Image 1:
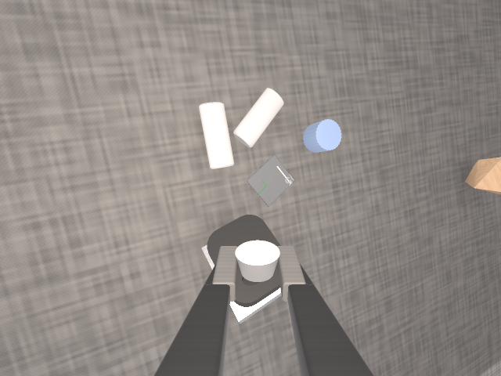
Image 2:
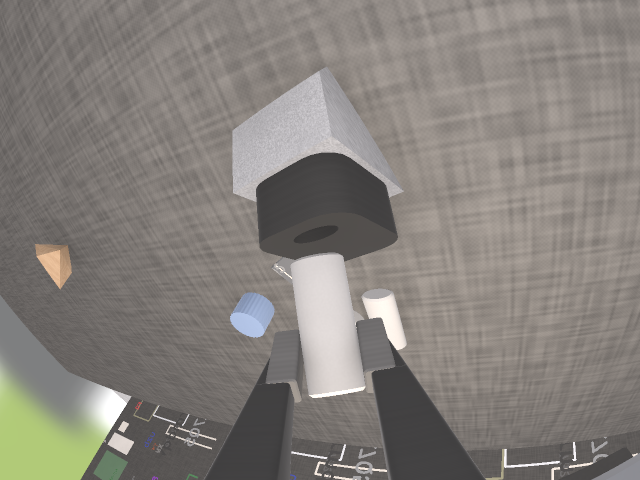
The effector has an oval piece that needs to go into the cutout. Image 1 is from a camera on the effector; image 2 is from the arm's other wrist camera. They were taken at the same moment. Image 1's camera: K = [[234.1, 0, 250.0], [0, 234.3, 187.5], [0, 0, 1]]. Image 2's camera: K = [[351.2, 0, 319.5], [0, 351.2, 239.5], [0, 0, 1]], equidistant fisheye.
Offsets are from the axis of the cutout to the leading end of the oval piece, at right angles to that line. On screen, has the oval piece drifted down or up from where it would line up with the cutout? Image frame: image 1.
Down

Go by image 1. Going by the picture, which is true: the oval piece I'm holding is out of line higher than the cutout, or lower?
lower

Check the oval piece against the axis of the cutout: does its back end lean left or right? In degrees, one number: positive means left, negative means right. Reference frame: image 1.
1.5

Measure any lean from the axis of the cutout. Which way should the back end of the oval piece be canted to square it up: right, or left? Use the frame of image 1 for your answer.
It should be canted right.

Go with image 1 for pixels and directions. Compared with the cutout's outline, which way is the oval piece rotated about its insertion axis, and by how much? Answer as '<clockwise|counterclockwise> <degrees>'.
clockwise 31.2
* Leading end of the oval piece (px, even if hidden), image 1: (257, 272)
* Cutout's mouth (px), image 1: (255, 273)
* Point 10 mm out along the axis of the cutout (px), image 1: (256, 269)
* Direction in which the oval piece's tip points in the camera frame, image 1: [0.03, 0.50, 0.87]
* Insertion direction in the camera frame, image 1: [0.00, 0.53, 0.85]
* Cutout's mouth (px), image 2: (315, 234)
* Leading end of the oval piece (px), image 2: (316, 258)
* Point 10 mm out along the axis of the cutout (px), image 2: (319, 261)
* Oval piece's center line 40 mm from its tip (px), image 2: (335, 377)
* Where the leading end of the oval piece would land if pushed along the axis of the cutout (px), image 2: (313, 233)
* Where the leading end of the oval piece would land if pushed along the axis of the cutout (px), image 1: (257, 276)

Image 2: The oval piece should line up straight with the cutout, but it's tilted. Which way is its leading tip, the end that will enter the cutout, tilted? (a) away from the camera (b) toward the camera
a

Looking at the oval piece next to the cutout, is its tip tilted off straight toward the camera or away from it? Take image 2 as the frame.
Its tip is tilted off away from the camera.
